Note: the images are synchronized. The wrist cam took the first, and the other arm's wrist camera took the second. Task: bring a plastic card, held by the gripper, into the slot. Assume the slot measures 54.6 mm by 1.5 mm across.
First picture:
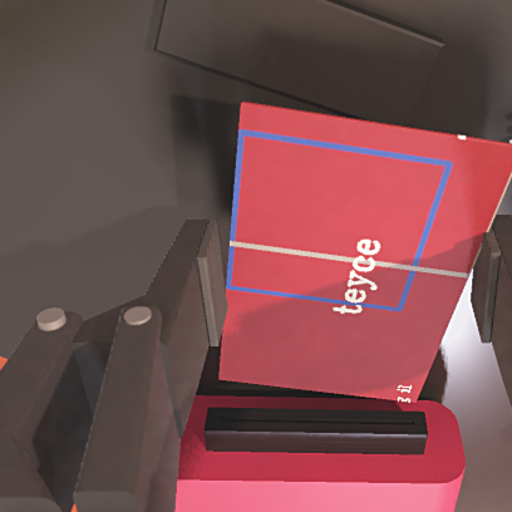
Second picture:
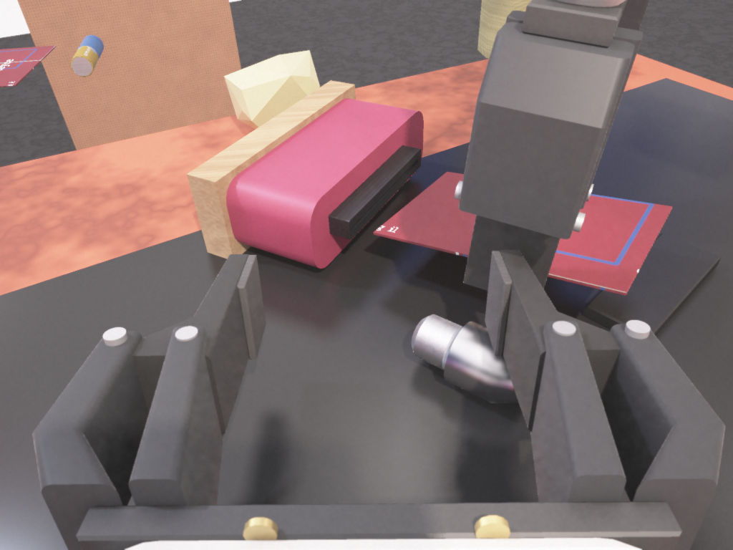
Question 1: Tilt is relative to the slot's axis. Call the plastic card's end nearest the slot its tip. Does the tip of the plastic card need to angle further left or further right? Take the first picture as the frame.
Further right
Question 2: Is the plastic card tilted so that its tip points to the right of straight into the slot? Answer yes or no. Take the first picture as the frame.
no
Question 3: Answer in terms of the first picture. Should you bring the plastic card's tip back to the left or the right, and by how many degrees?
The right, 7°
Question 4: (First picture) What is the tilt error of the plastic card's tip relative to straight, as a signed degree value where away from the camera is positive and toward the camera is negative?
+7°
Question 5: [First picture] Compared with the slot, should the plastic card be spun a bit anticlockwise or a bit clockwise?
anticlockwise
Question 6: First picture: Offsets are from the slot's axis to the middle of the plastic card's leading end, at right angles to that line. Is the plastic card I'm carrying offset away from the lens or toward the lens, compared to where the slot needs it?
It's offset away from the lens.
